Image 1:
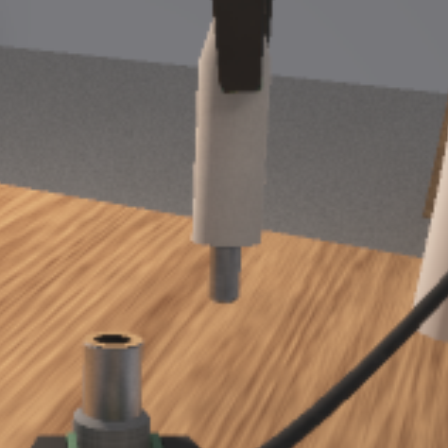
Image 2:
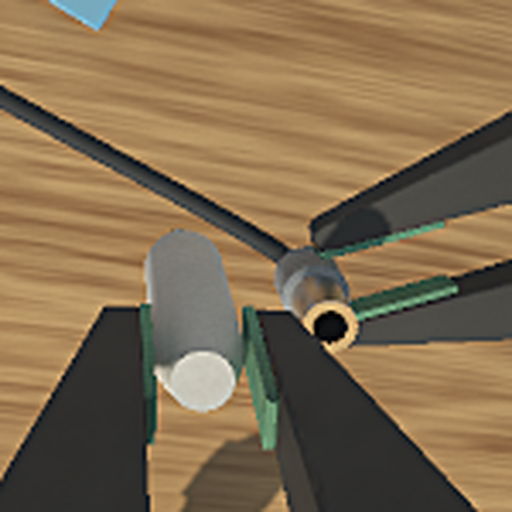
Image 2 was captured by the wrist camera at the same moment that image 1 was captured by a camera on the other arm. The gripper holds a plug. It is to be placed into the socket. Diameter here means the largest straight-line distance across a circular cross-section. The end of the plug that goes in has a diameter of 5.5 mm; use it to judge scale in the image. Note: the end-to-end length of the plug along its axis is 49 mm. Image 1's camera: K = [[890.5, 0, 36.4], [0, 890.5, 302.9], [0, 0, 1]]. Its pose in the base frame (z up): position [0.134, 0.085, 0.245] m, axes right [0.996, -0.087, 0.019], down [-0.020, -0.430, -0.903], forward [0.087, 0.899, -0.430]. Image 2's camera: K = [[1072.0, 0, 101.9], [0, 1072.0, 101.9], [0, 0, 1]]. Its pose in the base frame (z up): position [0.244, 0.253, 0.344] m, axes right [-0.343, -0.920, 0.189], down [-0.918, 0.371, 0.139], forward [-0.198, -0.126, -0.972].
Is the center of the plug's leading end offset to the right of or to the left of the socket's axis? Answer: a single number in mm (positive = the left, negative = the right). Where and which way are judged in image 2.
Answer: 19.6
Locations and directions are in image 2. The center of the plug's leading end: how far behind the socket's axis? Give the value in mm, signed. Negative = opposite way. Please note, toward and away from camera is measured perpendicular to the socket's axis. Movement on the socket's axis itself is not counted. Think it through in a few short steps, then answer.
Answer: Image 2: tip at (179, 242), socket at (329, 327)
Image 1: tip at (223, 301), socket at (113, 339)
Let g be the gap along the axis, d the offset away from image 2's camera, and s the offset to the right in image 2
s ≈ -19.6 mm
In image 2 it looks -22.0 mm out along the axis: 0.45 g + 0.89 d + 0.1 s = -22.0
In image 1 it looks 7.5 mm out along the axis: 0.96 g - 0.04 d - 0.26 s = 7.5
Solving: g = 1.5 mm, d = -23.3 mm
=> -23.3
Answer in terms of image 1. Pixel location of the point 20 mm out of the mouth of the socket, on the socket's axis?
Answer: (115, 214)
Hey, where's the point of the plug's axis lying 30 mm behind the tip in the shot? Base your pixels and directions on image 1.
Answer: (231, 133)
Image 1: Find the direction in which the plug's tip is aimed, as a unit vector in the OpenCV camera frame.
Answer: [0.00, 0.97, 0.23]
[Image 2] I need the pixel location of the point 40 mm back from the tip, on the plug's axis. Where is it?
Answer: (197, 348)
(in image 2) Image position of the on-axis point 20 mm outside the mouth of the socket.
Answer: (355, 382)
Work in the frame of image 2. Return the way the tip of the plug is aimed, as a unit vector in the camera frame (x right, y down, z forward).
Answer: [0.01, -0.22, 0.98]
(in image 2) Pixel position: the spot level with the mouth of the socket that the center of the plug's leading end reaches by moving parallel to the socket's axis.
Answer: (179, 239)
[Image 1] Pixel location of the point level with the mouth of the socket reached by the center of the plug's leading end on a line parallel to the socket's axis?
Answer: (222, 309)
